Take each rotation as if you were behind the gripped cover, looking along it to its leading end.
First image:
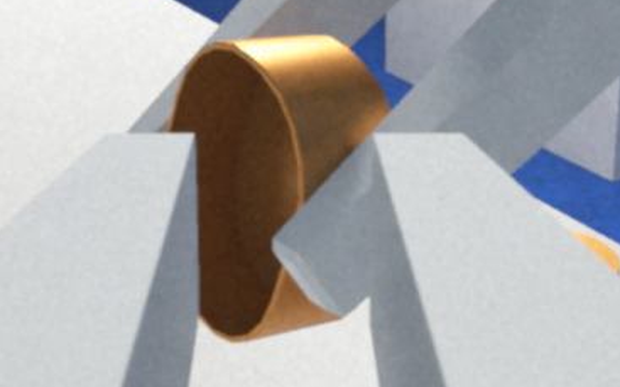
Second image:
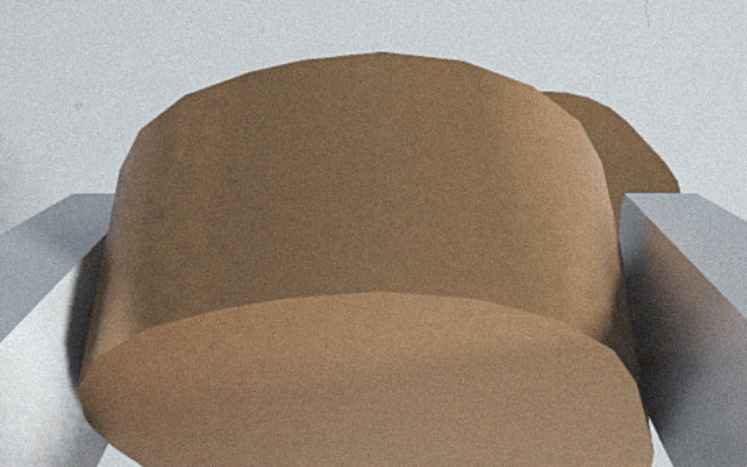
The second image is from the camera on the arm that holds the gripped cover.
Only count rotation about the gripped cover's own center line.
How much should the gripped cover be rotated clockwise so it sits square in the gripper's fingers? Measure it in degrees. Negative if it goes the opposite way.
17.6
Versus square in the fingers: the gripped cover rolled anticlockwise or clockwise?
anticlockwise
